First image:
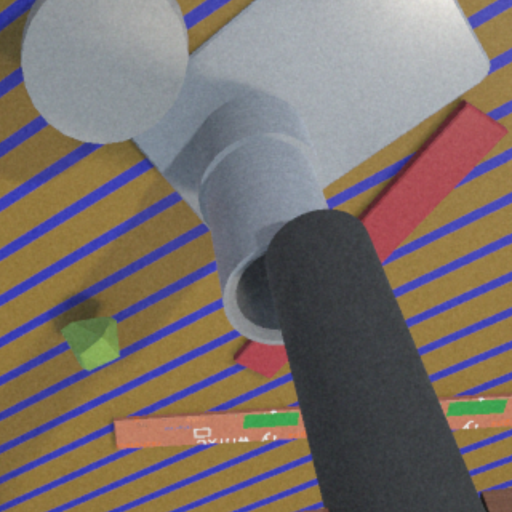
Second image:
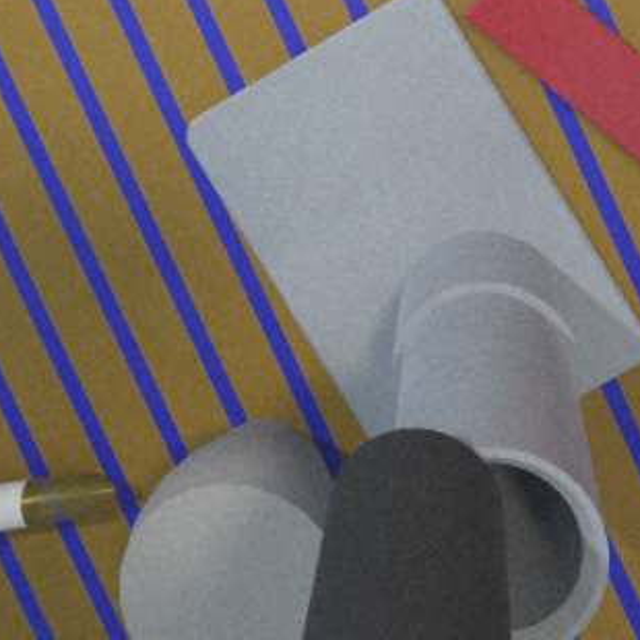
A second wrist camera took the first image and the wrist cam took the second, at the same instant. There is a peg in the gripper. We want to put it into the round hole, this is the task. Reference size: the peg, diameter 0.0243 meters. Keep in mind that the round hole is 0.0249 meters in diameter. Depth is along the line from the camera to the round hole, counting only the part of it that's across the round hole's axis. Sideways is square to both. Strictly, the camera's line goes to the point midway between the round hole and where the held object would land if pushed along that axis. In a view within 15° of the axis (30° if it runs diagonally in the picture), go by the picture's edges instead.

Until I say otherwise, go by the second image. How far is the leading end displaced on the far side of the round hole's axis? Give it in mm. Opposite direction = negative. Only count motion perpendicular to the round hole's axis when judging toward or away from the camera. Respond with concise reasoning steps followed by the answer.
The second image: leading end at (416, 512), round hole at (494, 557)
The first image: leading end at (317, 255), round hole at (287, 294)
Let g be the gap along the axis, d the offset away from the second image's camera, and s the offset to the right in the second image
s ≈ -11.0 mm
In the second image it looks -5.4 mm out along the axis: 0.56 g + 0.83 d + 0.04 s = -5.4
In the first image it looks -6.9 mm out along the axis: 0.59 g - 0.17 d + 0.79 s = -6.9
Solving: g = 1.1 mm, d = -6.7 mm
=> -6.7

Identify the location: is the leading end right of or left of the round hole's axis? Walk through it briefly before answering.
Leading end at (416, 512), round hole at (494, 557)
Gap along the axis ≈ 1.1 mm
Pushed straight in, it lands at (416, 508)
Its miss has a component of 78.8 px left
Scale that way ≈ 7.18 px/mm
Offset = 78.8 / 7.18 = 11.0 mm
=> Left

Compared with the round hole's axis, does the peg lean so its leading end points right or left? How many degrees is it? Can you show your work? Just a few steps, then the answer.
Leading end at (416, 512)
20 mm back along its center line: (409, 614)
If it were straight, that would be at (409, 614)
The difference has a component of 0.0 px right
At about 8.29 px/mm, that's 0.0 / 8.29 = 0.0 mm
Its rear end leans asin(0.0 / 20) = 0° that way
=> 0 degrees
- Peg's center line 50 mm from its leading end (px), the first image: (362, 393)
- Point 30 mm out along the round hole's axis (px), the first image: (308, 371)
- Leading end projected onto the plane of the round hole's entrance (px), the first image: (316, 252)
